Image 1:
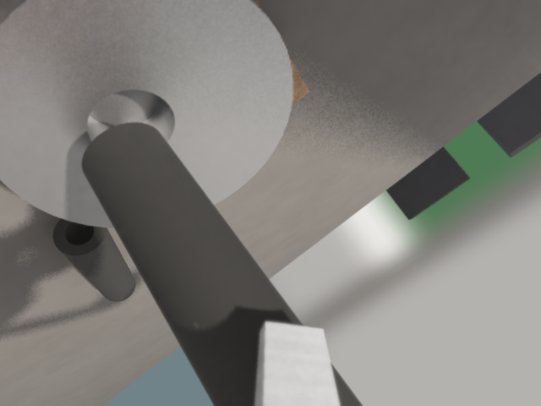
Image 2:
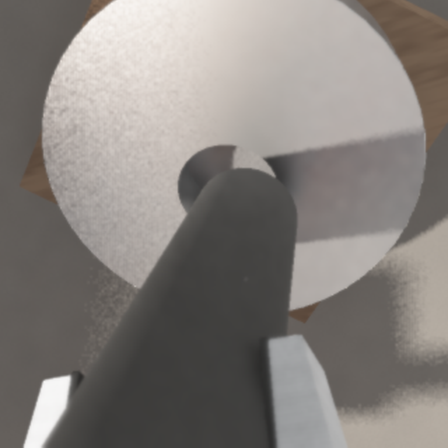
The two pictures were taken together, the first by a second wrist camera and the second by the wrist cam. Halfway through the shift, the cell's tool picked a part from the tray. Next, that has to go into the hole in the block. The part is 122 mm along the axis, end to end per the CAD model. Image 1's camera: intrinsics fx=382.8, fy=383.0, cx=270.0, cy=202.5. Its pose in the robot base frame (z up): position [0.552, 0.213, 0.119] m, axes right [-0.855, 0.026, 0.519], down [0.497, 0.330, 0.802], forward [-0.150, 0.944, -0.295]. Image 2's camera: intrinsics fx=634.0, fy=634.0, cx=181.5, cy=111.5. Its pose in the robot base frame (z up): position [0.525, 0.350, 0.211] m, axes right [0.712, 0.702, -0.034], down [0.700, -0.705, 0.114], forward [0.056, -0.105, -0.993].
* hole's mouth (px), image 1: [133, 126]
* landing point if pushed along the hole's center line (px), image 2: [247, 199]
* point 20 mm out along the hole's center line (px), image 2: [219, 229]
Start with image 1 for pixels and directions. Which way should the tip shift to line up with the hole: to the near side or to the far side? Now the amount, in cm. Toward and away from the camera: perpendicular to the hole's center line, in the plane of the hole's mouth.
0.35 cm to the near side
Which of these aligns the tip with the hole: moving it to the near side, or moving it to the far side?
near side
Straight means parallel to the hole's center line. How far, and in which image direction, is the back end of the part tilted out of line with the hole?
12° to the right
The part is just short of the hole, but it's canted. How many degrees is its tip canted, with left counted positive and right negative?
+12°
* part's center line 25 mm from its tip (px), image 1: [160, 210]
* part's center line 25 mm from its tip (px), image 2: [233, 253]
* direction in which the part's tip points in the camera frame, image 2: [0.21, -0.16, 0.96]
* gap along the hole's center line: 0.95 cm
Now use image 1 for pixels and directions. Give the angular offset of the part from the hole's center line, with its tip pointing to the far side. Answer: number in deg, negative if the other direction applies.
-4
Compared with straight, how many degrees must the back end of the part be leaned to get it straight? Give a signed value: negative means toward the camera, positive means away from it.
-4°
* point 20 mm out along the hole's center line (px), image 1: [146, 166]
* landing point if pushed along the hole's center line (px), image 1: [120, 138]
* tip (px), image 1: [125, 156]
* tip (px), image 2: [245, 217]
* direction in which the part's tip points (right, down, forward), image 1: [-0.58, -0.69, 0.43]
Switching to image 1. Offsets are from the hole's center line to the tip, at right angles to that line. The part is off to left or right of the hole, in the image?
Left
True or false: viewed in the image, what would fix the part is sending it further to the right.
True
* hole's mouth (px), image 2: [227, 190]
